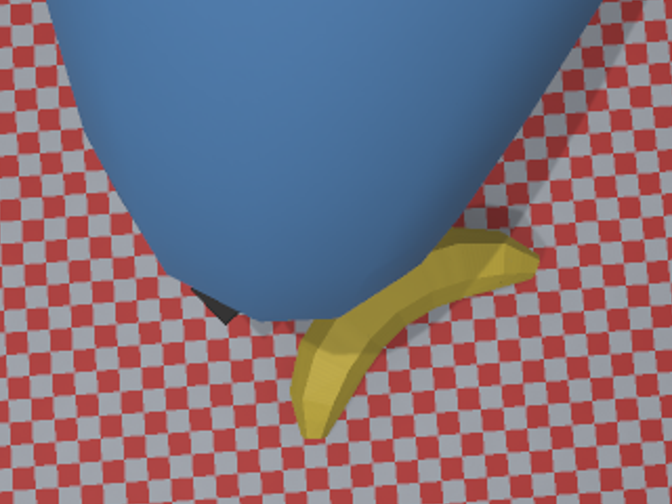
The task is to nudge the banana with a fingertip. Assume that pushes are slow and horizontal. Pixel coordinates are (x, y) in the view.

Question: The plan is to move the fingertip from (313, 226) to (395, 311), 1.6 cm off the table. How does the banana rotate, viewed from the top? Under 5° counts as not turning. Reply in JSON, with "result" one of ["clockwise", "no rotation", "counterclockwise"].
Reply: {"result": "no rotation"}
